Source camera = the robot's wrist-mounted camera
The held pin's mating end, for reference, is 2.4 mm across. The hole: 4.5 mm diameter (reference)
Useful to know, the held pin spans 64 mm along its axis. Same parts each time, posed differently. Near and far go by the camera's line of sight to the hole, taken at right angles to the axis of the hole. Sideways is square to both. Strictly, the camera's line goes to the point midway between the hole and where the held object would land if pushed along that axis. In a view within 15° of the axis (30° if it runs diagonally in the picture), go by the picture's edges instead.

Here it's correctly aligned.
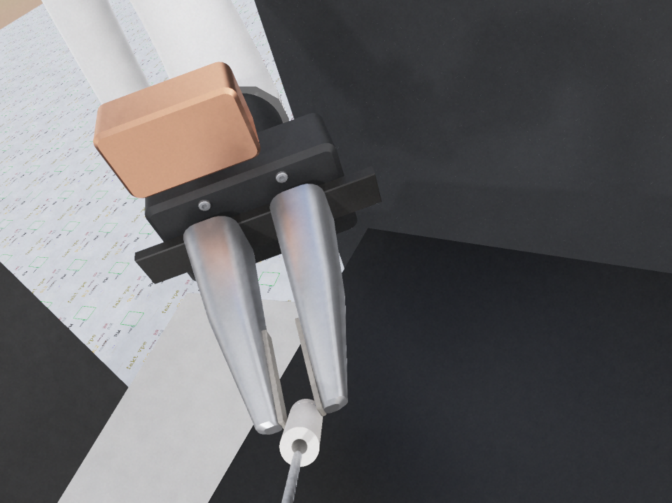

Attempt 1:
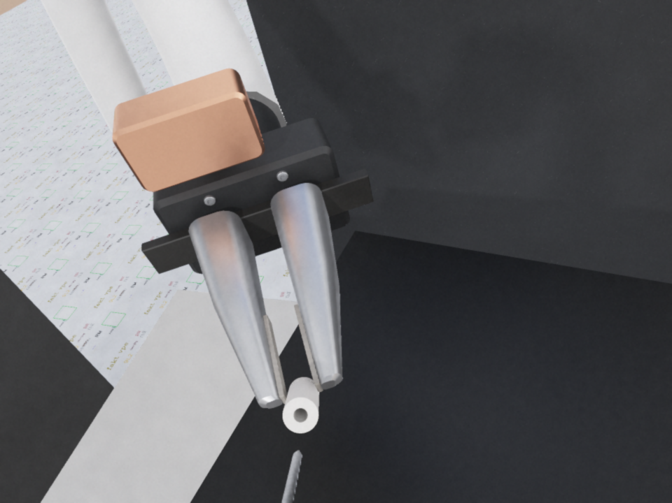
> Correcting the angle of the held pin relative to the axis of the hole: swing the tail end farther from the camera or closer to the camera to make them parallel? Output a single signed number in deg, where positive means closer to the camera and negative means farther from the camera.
1
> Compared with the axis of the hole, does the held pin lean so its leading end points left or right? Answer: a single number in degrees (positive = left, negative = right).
-2

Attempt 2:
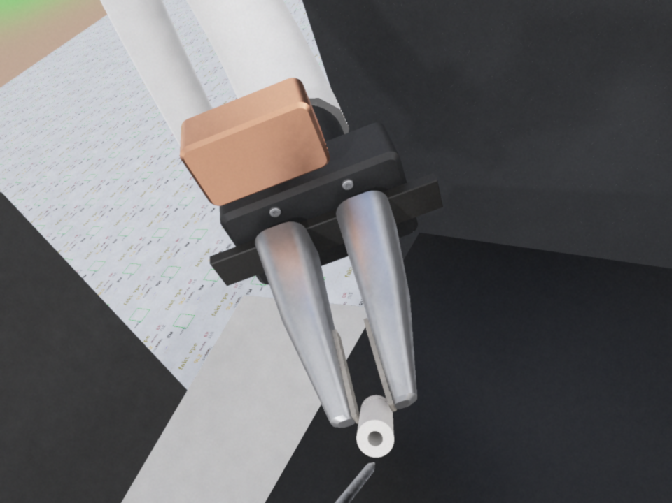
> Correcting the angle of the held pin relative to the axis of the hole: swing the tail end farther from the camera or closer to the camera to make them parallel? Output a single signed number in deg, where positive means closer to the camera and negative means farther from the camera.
-1
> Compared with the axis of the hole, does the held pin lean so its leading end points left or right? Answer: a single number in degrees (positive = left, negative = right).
-15

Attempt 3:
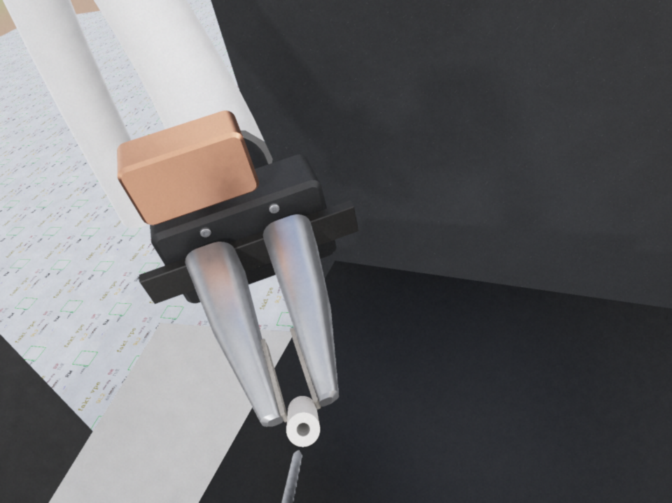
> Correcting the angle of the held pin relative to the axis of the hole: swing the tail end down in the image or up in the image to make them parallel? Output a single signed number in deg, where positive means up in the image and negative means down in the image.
5
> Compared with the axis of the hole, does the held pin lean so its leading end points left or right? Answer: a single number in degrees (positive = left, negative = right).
-5

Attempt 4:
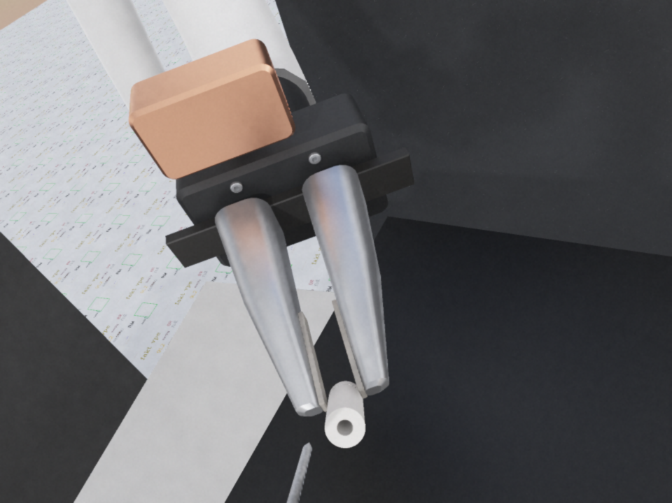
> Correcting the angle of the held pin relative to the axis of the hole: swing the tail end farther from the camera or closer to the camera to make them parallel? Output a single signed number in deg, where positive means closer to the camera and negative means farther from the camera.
2
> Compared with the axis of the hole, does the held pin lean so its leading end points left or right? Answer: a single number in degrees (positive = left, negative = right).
-2

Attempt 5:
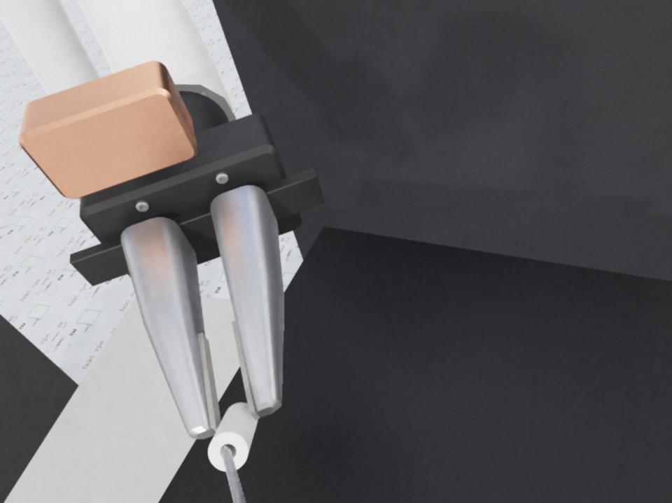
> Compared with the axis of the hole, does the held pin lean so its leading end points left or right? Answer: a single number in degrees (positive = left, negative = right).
15

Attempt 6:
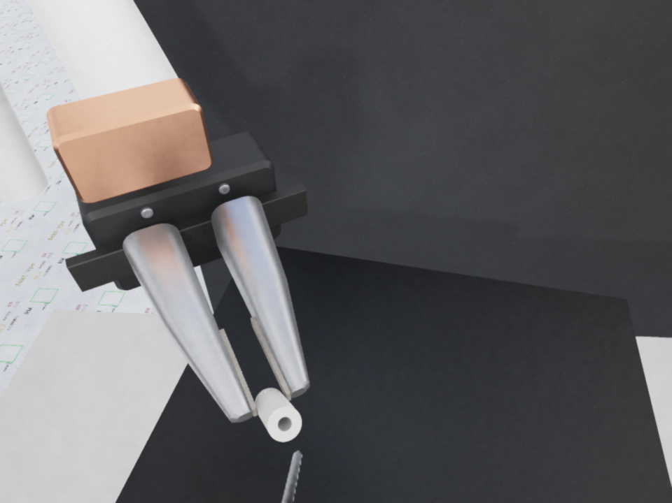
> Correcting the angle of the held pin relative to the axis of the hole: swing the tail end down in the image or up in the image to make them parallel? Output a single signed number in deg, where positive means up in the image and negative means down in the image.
2
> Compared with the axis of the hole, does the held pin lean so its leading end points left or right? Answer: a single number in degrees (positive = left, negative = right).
-18

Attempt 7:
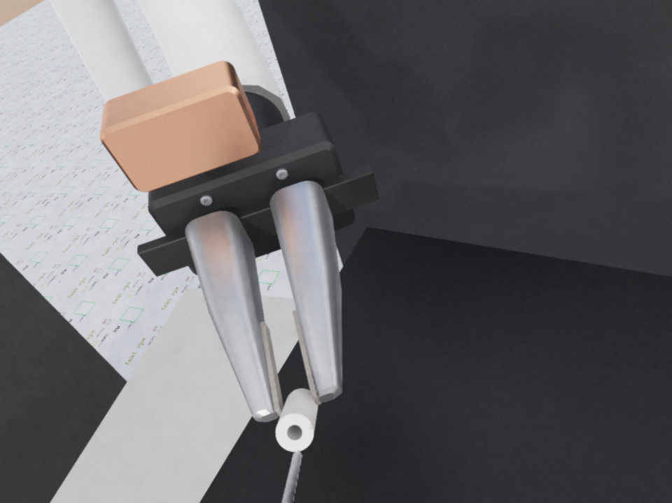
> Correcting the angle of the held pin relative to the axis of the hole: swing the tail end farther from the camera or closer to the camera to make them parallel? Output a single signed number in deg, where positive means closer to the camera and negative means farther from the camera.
0
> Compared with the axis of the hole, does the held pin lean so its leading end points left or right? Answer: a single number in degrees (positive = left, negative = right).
0
